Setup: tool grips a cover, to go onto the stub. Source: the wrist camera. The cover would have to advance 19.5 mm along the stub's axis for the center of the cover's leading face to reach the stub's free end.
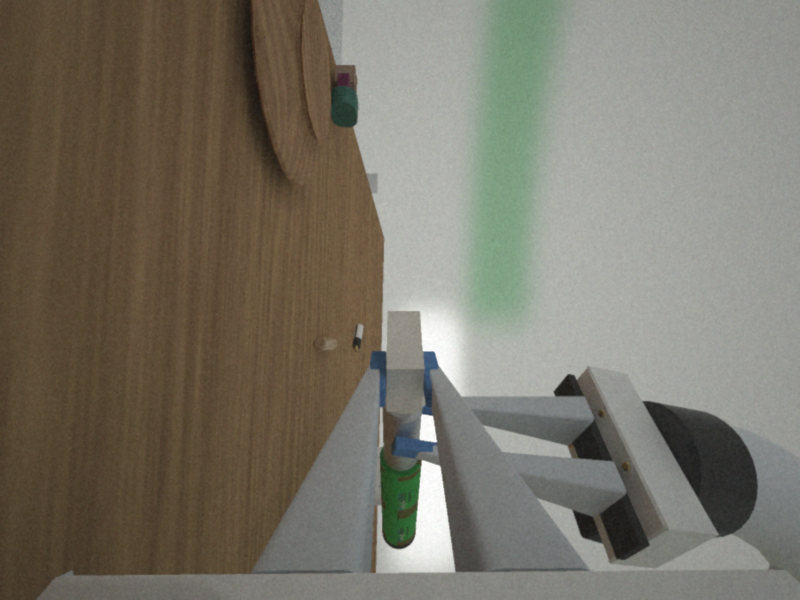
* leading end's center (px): (403, 391)
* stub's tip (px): (402, 403)
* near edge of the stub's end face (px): (402, 417)
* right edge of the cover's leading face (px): (429, 392)
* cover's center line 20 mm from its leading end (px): (403, 363)
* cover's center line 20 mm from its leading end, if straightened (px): (403, 363)
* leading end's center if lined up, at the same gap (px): (403, 379)
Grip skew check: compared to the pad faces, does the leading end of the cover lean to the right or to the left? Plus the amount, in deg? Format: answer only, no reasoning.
0.0°
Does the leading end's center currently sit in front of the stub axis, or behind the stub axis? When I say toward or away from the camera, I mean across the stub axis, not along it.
in front
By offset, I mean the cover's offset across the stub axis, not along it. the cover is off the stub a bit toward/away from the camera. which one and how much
toward, 7.3 mm
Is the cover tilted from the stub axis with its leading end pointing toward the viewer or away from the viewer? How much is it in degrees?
0.0°
